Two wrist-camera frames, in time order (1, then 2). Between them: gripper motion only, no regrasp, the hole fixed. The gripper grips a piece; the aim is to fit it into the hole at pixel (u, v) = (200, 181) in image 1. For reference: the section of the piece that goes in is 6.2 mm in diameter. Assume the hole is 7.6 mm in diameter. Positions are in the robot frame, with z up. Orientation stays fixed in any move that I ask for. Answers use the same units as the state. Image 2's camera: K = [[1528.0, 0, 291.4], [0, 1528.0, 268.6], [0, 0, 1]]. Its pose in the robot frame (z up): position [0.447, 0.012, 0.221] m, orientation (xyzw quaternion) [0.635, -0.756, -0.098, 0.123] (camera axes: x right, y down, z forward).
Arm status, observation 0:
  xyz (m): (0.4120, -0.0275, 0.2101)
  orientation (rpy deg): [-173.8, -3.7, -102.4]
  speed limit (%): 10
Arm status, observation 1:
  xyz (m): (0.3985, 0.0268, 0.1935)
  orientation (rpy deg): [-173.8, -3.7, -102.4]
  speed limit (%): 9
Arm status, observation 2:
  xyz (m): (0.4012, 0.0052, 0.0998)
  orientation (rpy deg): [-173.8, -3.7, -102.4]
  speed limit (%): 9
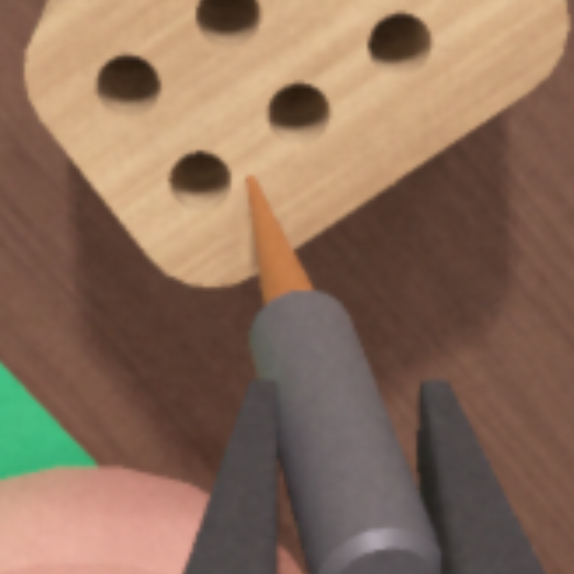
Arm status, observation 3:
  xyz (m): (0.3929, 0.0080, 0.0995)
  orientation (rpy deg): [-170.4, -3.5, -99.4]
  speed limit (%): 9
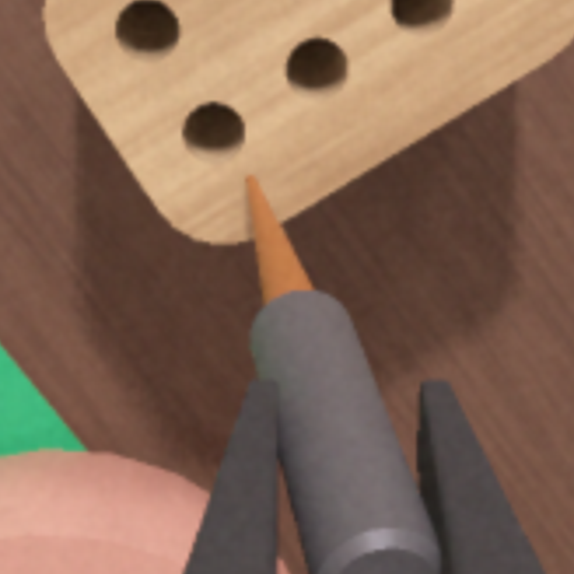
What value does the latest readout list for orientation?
[-170.4, -3.5, -99.4]
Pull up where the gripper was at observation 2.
(0.4012, 0.0052, 0.0998)
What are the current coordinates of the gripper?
(0.3929, 0.0080, 0.0995)
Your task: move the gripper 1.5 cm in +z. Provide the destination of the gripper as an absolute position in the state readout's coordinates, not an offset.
(0.3929, 0.0080, 0.1145)
